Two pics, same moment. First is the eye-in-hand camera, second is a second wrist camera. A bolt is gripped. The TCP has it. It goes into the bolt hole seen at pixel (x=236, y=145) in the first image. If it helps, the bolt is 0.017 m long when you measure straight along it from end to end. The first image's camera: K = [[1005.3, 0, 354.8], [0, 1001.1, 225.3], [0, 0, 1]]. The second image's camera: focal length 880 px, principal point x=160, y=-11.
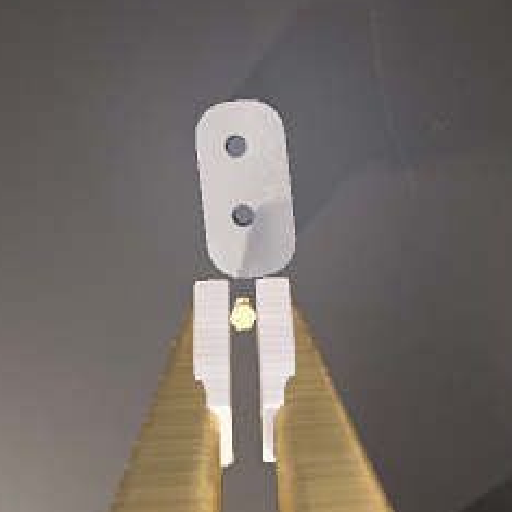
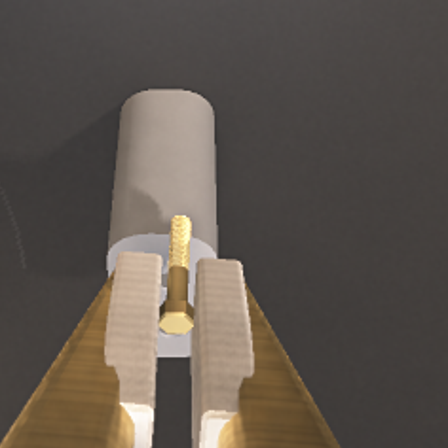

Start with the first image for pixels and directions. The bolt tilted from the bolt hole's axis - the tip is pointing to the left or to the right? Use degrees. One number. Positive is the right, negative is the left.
-1.5
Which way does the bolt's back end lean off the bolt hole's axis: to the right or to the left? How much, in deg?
1.5° right
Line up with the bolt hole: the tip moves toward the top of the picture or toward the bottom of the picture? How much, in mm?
31.3 mm up
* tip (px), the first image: x=242, y=304
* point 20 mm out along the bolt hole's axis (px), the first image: x=232, y=143
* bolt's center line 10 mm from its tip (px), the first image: x=242, y=311
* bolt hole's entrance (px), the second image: x=170, y=329
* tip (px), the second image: x=180, y=221
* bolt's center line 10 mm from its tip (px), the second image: x=178, y=280
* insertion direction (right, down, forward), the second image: [0.03, -0.61, 0.79]
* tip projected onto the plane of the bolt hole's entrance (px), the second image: x=181, y=213
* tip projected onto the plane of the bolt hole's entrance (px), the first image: x=242, y=303
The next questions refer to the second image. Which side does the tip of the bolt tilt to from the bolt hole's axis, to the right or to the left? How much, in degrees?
1.5° right
